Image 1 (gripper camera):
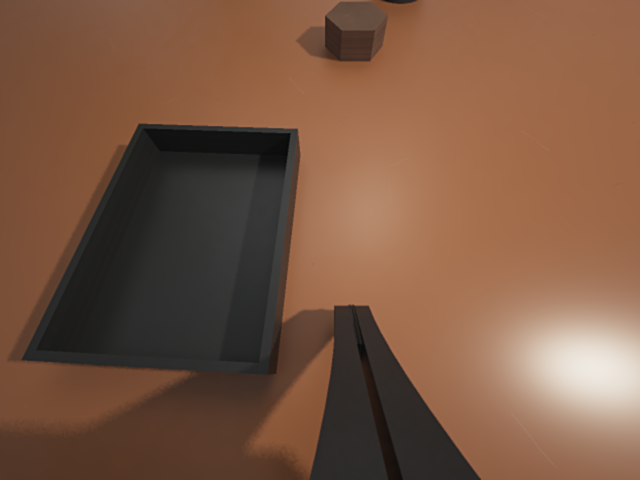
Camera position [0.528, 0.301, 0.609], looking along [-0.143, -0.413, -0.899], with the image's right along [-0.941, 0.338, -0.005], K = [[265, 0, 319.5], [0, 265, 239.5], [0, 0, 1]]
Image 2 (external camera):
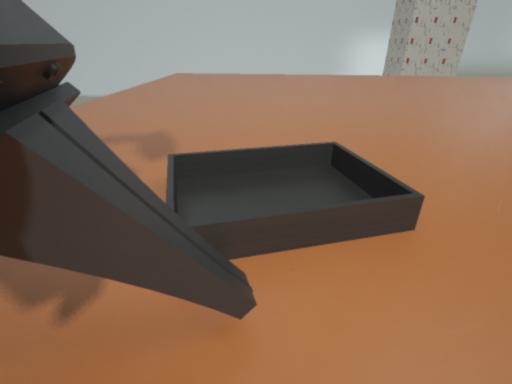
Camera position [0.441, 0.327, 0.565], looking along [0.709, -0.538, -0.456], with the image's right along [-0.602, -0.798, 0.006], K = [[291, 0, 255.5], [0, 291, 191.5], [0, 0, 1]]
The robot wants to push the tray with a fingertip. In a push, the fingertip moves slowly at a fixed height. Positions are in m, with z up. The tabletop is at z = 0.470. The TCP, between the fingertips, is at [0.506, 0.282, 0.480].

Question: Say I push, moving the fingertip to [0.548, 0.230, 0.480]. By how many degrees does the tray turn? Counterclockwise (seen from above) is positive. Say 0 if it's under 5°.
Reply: 0

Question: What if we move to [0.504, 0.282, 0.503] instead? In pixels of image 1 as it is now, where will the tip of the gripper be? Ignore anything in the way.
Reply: [361, 298]

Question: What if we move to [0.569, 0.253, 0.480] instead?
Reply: [208, 298]
